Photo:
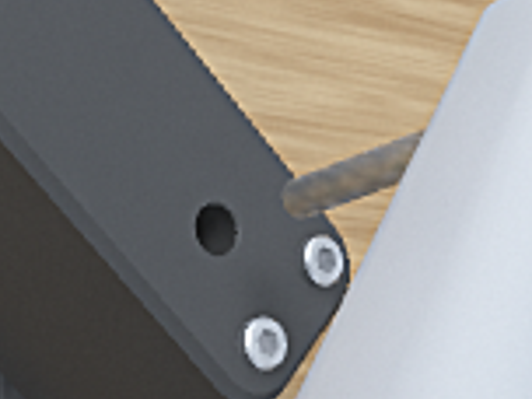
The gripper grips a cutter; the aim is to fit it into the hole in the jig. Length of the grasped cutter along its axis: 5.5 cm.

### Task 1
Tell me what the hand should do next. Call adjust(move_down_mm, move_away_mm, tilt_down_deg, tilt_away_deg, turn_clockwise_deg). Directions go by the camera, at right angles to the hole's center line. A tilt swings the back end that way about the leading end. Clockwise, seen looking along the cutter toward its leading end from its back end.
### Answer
adjust(0.6, 0.1, 3, 2, 0)
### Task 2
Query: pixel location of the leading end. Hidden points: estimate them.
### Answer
(296, 199)
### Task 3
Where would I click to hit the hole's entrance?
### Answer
(218, 229)
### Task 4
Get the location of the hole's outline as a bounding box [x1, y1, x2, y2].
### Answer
[196, 203, 238, 255]
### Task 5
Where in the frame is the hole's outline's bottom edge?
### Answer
(224, 254)
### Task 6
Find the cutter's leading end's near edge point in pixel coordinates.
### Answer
(280, 204)
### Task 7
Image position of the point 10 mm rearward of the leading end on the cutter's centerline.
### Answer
(370, 171)
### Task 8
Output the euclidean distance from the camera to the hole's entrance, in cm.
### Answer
18.4 cm
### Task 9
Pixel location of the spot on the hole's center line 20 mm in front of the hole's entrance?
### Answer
(371, 184)
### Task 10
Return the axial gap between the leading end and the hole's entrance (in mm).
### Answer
10.8 mm
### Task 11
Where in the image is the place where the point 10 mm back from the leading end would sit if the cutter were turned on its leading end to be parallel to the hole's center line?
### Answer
(375, 176)
